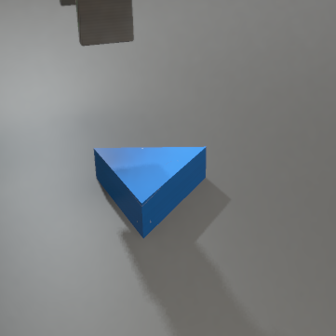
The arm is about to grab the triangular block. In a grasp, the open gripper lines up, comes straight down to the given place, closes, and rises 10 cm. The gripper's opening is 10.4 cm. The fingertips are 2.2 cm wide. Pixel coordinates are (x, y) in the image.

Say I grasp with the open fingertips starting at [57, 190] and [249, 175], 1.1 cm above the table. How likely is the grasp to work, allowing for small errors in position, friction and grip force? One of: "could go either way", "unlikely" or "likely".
could go either way
